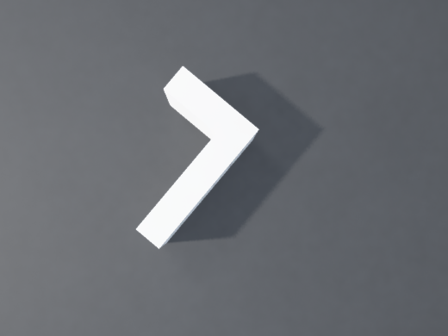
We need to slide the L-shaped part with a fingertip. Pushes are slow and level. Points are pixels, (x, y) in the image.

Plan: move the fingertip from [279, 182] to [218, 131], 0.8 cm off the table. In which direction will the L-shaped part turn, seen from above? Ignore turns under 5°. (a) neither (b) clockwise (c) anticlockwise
c
